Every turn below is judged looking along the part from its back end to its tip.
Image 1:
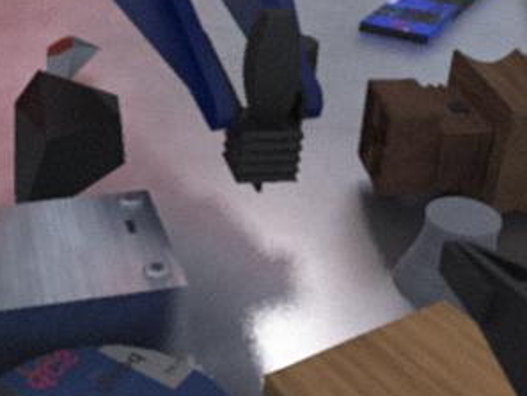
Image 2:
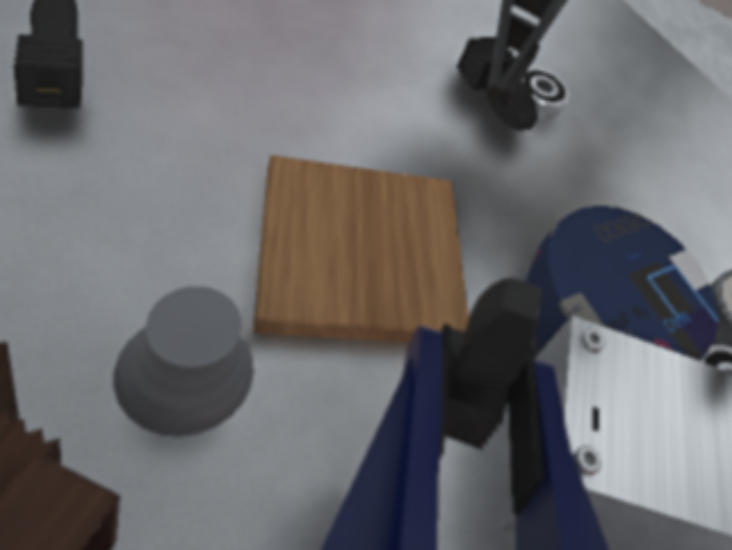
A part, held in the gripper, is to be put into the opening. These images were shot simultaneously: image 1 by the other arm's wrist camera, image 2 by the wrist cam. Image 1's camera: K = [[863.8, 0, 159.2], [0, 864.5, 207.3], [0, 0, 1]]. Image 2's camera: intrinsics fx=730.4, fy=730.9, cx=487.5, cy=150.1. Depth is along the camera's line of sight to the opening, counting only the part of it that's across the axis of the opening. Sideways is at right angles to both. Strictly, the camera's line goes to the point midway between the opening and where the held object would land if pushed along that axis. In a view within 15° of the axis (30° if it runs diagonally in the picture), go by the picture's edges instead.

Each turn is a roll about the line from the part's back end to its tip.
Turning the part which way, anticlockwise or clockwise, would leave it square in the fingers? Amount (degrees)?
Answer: anticlockwise, 6.2°
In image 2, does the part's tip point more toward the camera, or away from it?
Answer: away
